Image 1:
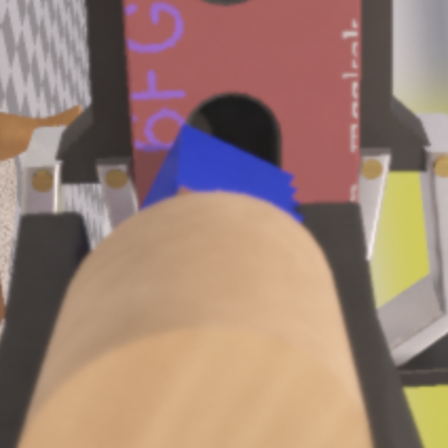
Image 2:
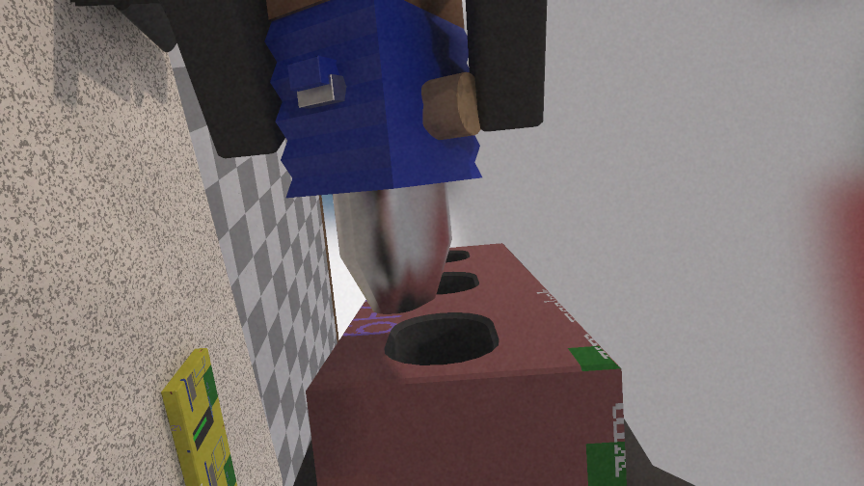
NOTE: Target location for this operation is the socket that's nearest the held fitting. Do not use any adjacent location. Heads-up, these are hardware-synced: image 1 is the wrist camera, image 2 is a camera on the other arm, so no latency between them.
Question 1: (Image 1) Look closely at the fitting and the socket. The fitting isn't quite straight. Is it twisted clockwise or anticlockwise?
clockwise
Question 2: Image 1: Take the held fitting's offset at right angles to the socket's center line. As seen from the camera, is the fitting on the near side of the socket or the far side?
far
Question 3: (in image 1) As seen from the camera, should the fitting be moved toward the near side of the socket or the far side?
near
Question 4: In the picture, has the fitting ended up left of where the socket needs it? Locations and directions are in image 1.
Yes
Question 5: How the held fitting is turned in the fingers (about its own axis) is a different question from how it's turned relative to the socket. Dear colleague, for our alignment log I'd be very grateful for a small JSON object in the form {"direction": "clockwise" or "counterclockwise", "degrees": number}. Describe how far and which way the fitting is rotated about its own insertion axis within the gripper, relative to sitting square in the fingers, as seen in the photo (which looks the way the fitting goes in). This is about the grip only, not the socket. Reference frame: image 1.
{"direction": "clockwise", "degrees": 28}
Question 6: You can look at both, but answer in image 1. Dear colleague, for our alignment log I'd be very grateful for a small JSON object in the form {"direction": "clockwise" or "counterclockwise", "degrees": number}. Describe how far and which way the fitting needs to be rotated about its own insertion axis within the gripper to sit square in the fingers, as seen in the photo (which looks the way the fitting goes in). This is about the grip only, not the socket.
{"direction": "counterclockwise", "degrees": 28}
